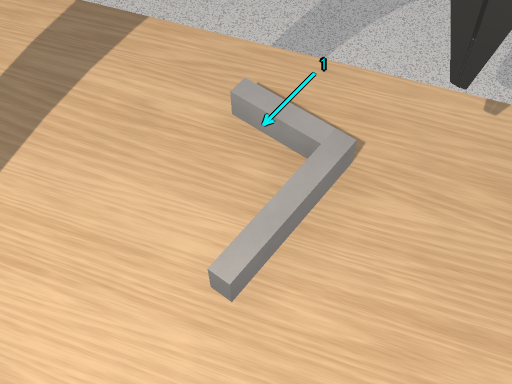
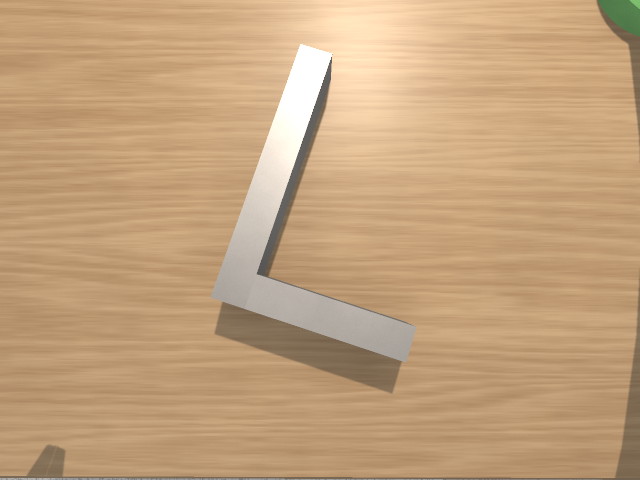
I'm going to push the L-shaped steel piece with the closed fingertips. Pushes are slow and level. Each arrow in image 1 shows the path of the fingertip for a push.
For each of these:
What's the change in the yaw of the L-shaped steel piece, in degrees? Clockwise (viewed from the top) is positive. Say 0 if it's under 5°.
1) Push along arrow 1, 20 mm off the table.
-10
